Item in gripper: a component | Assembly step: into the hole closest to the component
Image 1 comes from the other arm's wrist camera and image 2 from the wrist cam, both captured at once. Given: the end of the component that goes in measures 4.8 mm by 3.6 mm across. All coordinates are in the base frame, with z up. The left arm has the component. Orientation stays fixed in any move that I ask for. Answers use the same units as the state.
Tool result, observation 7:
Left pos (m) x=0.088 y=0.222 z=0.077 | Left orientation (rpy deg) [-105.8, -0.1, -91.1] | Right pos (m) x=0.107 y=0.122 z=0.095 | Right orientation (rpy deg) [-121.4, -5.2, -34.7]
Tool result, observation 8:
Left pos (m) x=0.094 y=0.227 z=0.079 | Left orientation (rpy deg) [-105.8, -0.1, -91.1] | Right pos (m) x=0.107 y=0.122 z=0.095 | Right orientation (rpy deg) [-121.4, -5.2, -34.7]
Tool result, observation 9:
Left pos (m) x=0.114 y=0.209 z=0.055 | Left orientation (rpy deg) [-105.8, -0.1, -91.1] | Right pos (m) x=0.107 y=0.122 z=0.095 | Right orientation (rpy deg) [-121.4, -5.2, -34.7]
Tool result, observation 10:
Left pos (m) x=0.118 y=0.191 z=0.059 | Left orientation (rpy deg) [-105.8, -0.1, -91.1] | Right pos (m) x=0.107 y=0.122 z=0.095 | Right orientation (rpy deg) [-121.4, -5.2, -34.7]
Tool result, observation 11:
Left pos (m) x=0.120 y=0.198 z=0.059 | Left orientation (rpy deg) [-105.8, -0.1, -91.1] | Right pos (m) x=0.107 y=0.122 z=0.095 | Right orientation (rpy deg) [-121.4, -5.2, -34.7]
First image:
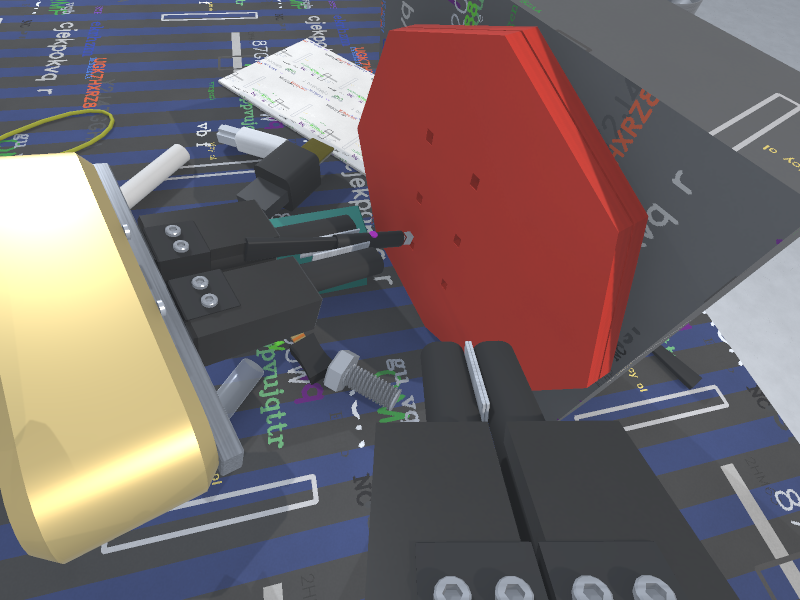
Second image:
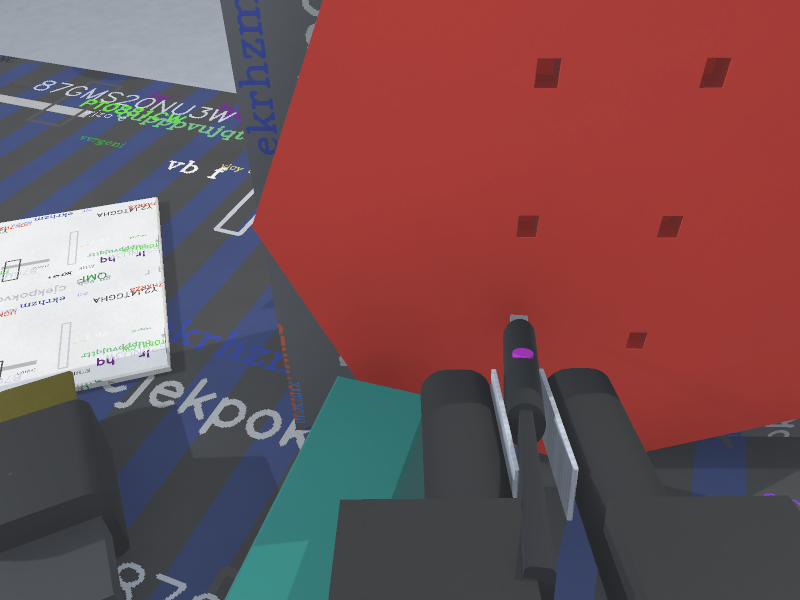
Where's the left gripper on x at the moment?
0.120
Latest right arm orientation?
[-121.4, -5.2, -34.7]
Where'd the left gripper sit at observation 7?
x=0.088 y=0.222 z=0.077
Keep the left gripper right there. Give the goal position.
x=0.120 y=0.198 z=0.059
